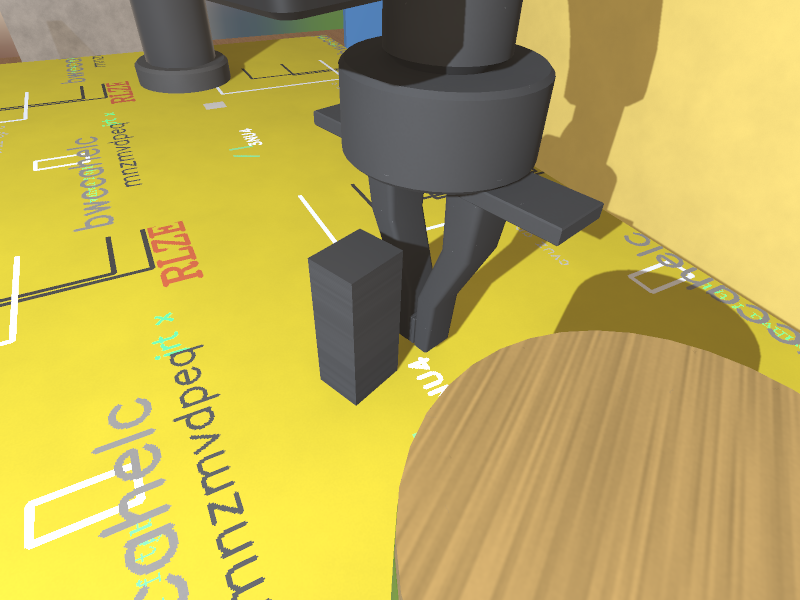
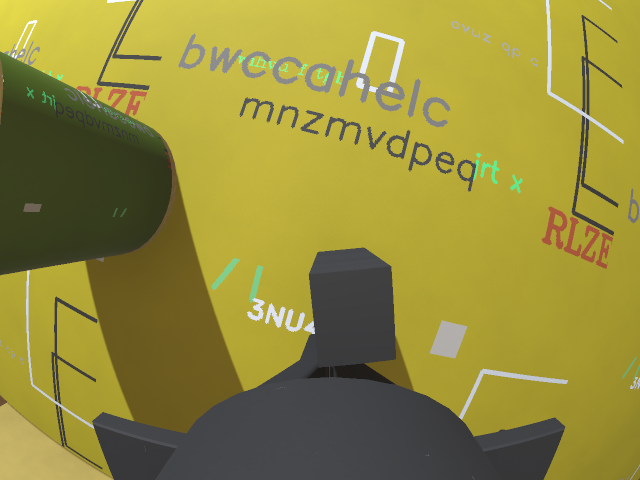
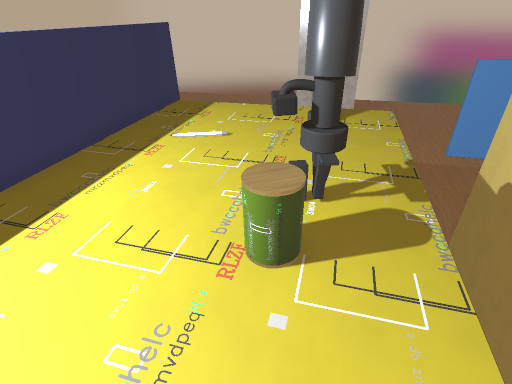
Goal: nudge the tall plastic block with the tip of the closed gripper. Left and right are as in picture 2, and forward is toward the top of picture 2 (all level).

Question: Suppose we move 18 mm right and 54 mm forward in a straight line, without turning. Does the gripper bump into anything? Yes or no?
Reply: Yes
